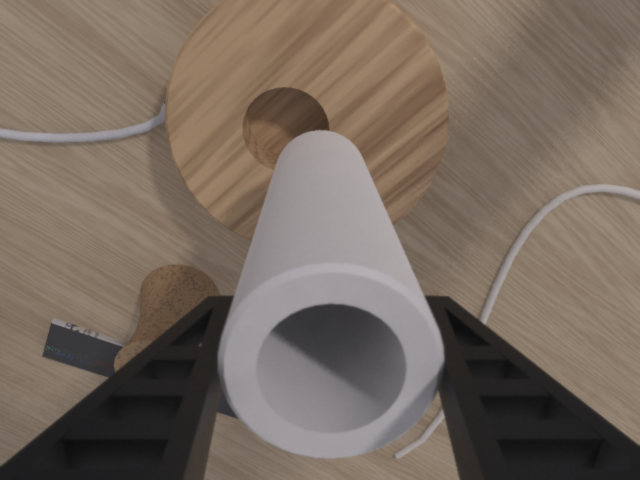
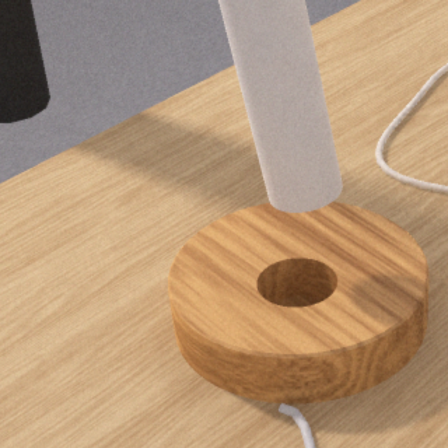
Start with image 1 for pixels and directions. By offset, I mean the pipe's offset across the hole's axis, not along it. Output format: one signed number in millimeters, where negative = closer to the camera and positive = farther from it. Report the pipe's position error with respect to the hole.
3
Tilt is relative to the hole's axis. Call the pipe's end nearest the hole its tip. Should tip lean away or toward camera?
toward
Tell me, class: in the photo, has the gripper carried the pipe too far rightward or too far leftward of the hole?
It has carried it too far rightward.
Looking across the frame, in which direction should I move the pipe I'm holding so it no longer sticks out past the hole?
To the left.
